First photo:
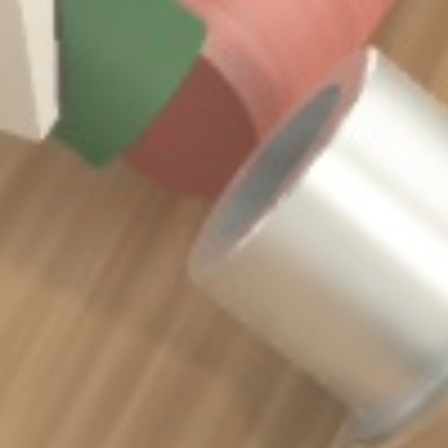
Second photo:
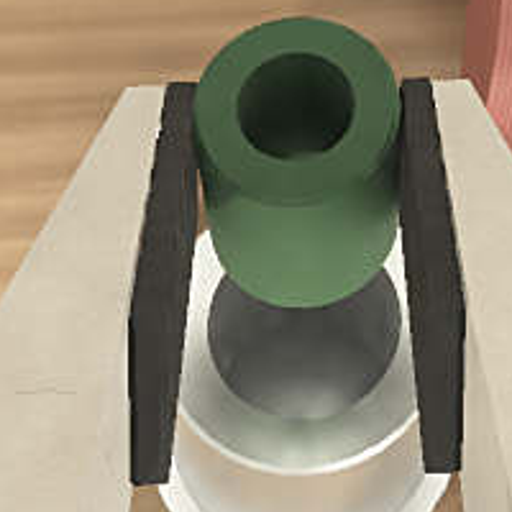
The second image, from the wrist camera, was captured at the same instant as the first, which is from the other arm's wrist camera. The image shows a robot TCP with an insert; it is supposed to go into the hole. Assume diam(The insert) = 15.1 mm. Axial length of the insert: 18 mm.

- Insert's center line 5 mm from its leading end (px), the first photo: (101, 56)
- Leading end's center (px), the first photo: (149, 94)
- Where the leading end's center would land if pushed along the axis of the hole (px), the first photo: (253, 179)
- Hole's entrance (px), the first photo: (277, 160)
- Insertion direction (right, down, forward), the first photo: [0.76, 0.59, 0.29]
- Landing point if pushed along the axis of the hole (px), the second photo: (305, 275)
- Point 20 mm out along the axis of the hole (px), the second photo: (303, 206)
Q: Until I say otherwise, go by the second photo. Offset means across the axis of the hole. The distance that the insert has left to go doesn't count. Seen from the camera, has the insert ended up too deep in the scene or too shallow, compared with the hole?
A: Too deep
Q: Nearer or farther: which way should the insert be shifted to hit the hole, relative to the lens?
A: Nearer
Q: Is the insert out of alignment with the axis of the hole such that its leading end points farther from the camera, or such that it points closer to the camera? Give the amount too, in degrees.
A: Farther, 2 degrees
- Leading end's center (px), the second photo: (304, 213)
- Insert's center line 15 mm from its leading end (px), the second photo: (297, 124)
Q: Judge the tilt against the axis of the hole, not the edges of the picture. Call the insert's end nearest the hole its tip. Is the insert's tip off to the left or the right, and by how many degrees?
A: The right, 2°
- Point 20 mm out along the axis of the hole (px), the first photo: (85, 4)
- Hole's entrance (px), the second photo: (304, 321)
